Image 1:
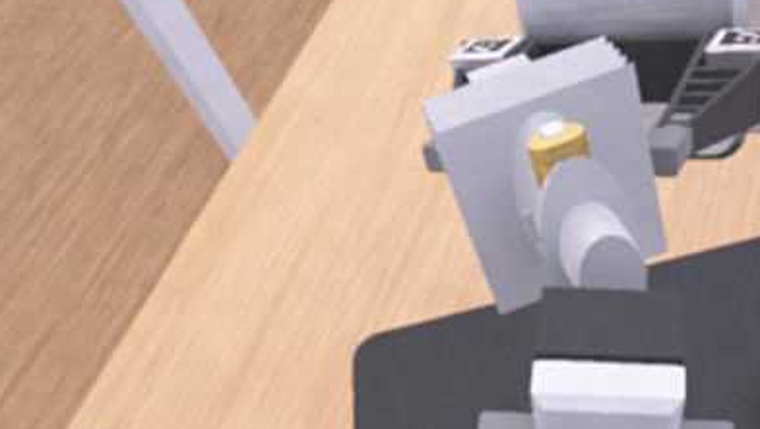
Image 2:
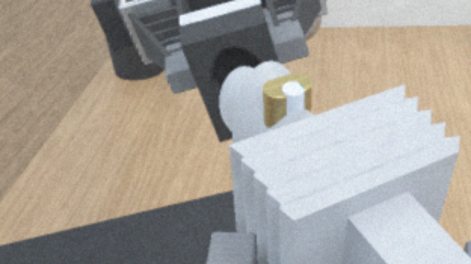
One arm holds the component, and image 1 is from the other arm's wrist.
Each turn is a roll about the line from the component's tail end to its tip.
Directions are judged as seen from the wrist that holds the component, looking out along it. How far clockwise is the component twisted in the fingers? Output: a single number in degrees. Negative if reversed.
5

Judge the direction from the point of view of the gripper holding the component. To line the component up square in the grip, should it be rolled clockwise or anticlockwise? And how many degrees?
5 deg anticlockwise

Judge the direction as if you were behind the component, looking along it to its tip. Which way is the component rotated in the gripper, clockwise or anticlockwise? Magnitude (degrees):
5 deg clockwise
